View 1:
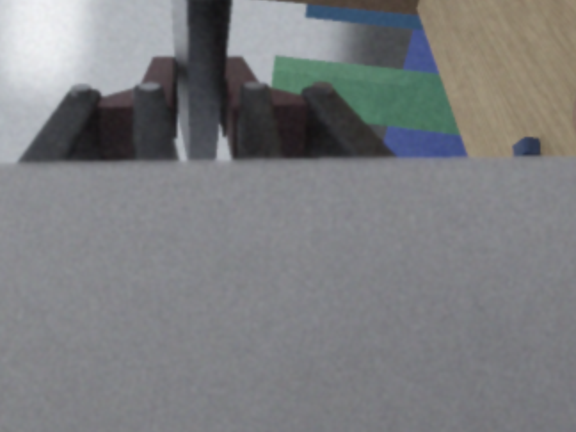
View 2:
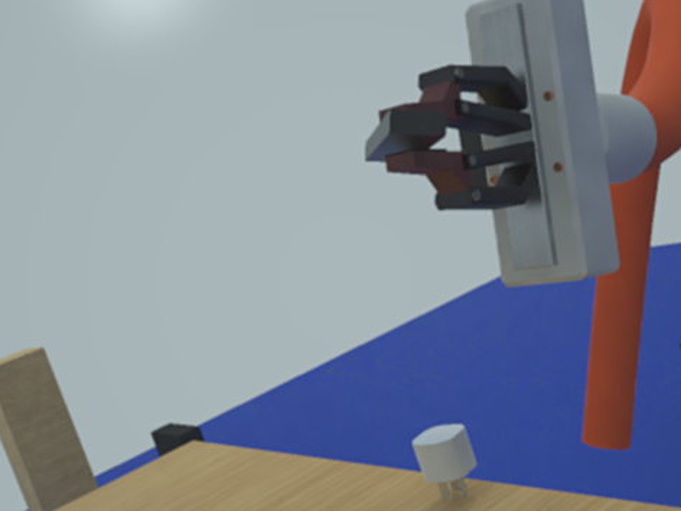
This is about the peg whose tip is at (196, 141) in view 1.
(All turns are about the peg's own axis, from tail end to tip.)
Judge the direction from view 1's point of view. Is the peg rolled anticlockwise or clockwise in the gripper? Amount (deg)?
11° anticlockwise
